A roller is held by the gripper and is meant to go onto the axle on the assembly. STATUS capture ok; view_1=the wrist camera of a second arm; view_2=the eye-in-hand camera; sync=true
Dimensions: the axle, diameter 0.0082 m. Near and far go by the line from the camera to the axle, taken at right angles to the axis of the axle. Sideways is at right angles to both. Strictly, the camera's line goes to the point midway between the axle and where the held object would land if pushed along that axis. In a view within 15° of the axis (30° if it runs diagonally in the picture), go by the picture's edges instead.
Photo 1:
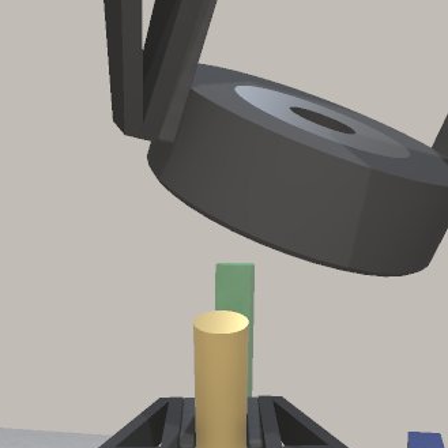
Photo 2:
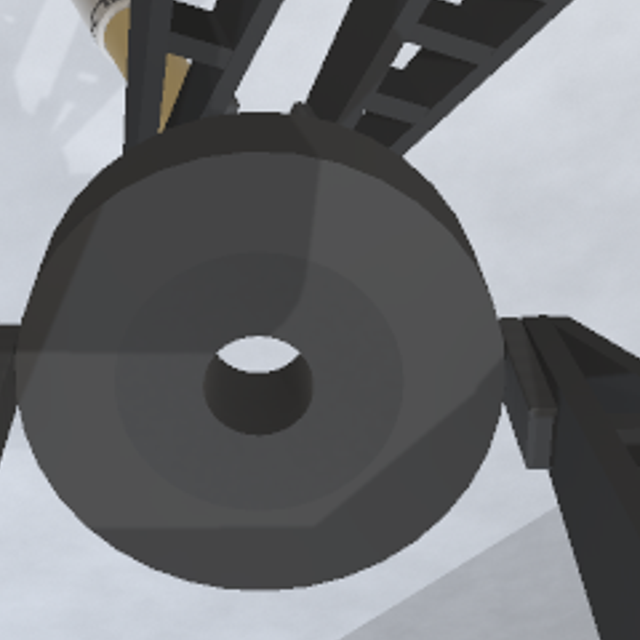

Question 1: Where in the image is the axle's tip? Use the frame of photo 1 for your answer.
(220, 321)

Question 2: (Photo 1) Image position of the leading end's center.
(288, 207)

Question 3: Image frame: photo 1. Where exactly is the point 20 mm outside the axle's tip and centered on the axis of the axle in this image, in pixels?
(220, 186)

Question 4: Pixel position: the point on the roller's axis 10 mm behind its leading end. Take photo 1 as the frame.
(317, 134)

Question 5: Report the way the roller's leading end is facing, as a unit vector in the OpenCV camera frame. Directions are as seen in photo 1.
[-0.31, 0.81, 0.49]

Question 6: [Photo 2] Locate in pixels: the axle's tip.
(282, 261)

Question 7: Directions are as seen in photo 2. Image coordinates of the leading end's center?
(257, 326)

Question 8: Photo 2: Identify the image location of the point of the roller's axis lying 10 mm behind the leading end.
(258, 376)

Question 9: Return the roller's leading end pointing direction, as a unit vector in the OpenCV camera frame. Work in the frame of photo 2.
[0.04, -0.42, 0.91]

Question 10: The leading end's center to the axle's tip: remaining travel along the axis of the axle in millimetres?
17 mm

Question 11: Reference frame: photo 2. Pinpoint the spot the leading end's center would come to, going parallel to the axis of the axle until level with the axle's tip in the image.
(205, 237)

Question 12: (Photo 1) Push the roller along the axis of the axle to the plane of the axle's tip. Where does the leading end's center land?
(283, 323)

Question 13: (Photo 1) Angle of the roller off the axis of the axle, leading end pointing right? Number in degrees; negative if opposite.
-19

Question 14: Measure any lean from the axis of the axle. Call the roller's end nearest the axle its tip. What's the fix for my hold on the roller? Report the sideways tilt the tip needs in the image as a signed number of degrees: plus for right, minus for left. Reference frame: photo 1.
19°

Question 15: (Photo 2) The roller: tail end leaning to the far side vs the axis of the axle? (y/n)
no

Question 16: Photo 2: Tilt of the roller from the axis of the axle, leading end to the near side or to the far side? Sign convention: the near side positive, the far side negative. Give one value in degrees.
-16

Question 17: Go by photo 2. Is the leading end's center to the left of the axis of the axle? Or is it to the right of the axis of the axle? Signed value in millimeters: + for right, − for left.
-5

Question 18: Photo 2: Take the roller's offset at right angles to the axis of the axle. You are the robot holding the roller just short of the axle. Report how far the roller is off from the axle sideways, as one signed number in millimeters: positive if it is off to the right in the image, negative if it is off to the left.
-5 mm

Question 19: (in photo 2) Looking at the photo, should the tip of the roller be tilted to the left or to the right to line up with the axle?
To the left.

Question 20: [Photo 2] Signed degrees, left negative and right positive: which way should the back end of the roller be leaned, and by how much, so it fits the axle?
+11°
